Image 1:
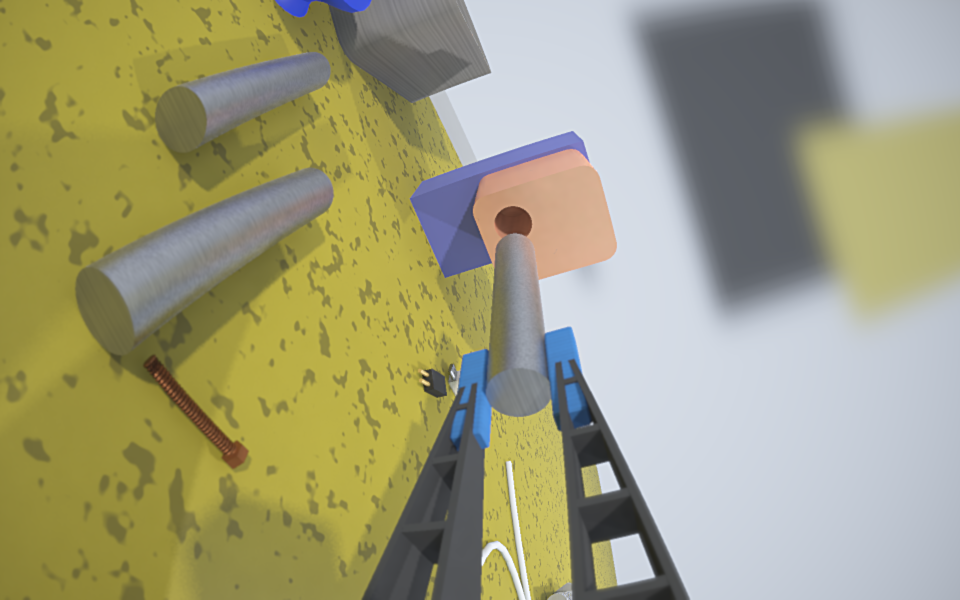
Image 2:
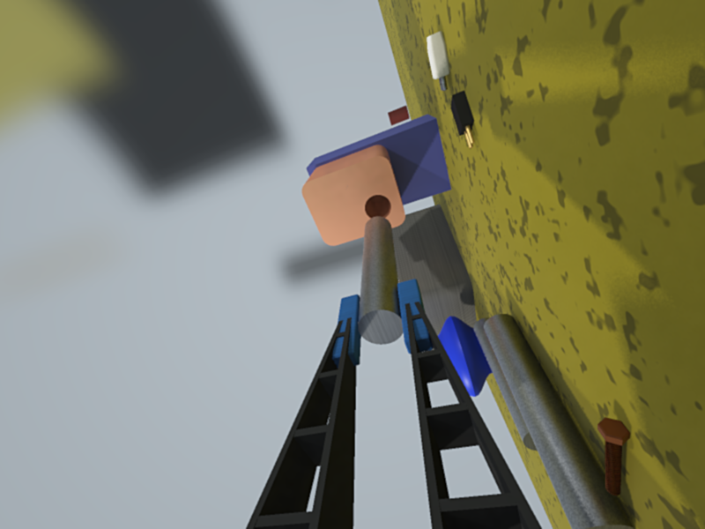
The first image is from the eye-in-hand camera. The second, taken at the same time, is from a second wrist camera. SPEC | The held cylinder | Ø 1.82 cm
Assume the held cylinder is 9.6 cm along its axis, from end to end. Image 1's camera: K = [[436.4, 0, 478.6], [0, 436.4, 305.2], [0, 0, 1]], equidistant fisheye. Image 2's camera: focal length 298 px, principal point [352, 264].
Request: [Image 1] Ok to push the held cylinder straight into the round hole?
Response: Yes. It's lined up and straight, so guide it straight in.
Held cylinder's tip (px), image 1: [515, 251]
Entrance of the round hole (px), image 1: [513, 224]
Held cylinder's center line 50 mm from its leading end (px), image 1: [516, 307]
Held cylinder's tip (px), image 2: [378, 229]
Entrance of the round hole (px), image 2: [377, 207]
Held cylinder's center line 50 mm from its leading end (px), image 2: [379, 267]
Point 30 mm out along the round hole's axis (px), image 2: [378, 222]
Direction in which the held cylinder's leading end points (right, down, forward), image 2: [0.06, -0.51, 0.86]
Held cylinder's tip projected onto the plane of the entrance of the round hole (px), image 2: [377, 208]
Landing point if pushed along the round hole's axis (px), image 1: [513, 222]
